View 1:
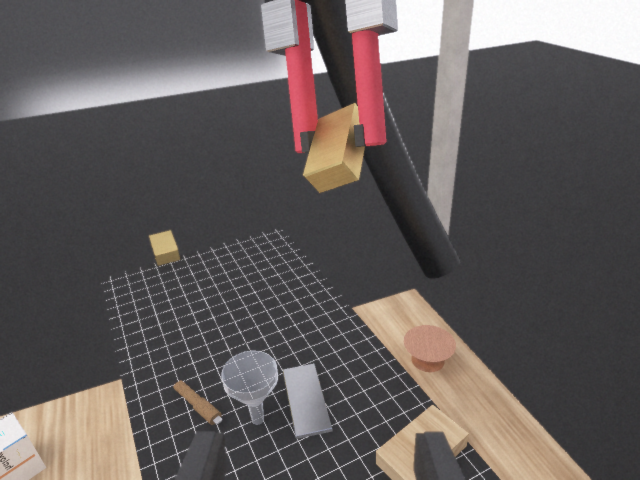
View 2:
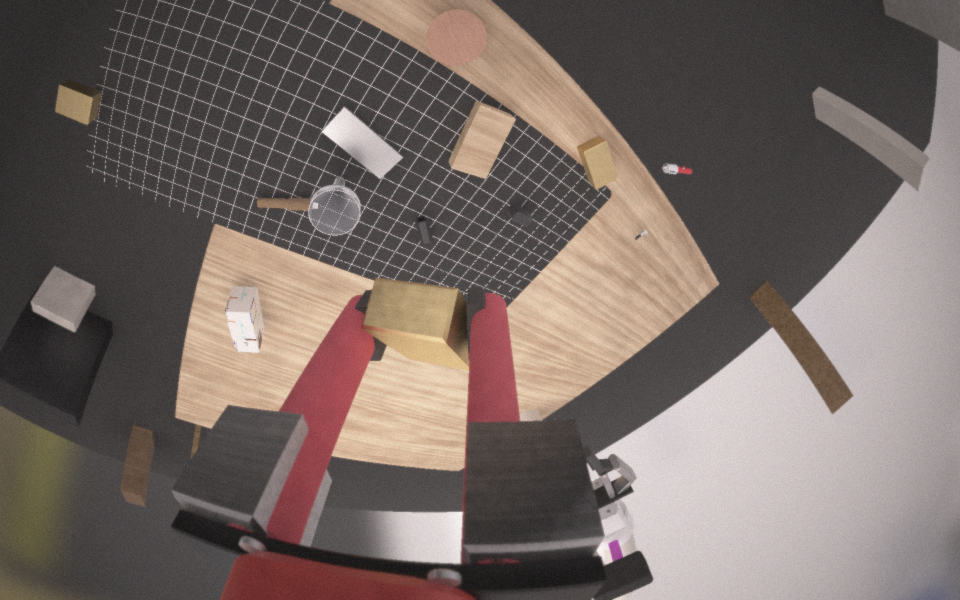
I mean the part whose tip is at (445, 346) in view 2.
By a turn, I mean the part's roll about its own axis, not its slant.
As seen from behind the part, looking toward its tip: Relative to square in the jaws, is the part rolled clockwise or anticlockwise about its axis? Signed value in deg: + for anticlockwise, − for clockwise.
-11.5
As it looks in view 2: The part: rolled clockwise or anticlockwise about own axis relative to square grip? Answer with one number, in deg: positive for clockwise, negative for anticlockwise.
11.5
